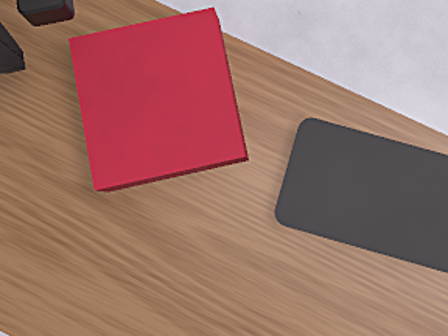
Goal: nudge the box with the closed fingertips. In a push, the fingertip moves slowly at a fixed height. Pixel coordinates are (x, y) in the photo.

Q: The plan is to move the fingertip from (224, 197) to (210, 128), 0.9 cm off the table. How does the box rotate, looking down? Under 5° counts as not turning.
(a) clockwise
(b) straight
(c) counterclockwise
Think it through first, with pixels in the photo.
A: In the photo, it goes mostly up.
The center of mass is at (160, 100).
The push's line passes right of the center of mass.
Pushing up, right of the center of mass, turns it counterclockwise.
Answer: c
